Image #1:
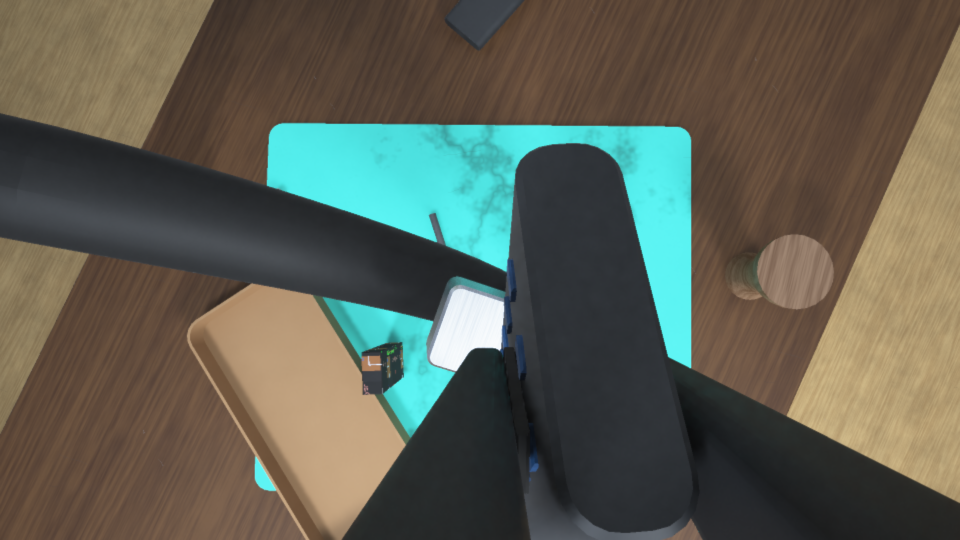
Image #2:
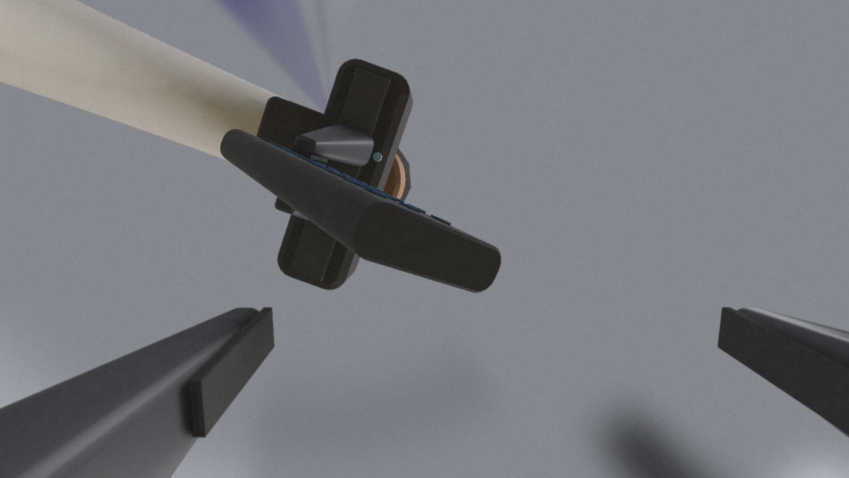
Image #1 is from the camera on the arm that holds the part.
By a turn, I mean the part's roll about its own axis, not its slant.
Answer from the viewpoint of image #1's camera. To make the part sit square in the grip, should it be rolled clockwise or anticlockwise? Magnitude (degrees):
clockwise, 5°
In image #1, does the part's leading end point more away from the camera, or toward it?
away
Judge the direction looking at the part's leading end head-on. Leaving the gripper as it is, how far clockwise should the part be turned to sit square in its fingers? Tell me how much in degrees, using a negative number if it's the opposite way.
-5
